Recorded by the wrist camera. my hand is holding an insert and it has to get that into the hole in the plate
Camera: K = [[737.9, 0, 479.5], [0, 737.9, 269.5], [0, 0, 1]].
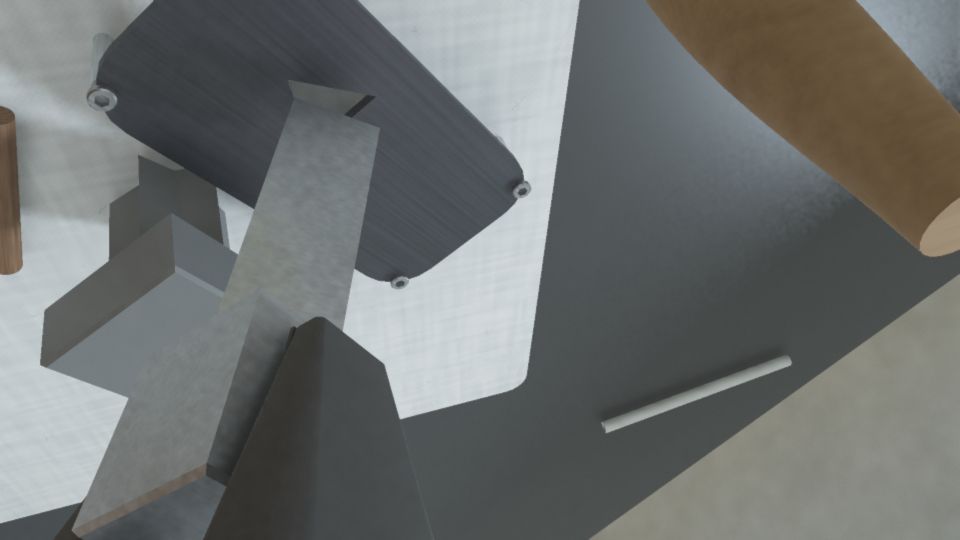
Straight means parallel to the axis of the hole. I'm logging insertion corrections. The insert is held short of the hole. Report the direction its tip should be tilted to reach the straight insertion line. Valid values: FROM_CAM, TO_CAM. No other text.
TO_CAM
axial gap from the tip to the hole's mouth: 9.8 mm
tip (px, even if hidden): [331, 131]
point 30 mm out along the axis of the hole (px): [347, 181]
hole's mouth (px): [325, 110]
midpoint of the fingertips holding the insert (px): [264, 386]
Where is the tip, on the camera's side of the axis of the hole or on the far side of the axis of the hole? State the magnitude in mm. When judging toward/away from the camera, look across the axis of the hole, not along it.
0.3 mm to the camera's side
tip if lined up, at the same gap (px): [332, 132]
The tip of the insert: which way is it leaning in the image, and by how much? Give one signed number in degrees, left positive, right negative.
-17°
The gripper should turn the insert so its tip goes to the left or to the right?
So the tip goes to the left.
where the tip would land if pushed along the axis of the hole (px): [324, 109]
